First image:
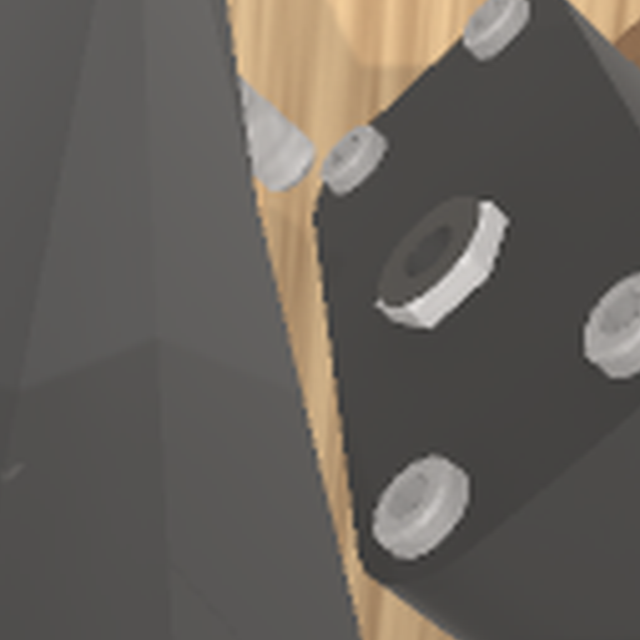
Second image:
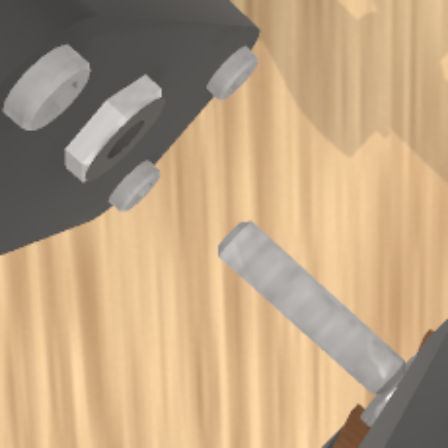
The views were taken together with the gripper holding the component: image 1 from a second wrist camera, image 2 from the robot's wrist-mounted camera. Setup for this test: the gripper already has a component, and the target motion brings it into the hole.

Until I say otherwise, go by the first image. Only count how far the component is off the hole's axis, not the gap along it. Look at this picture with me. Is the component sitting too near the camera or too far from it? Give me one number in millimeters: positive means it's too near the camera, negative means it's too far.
+3 mm
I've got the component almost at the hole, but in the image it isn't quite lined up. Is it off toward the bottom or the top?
bottom
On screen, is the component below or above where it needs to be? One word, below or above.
below
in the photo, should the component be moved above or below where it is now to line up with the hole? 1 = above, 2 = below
1
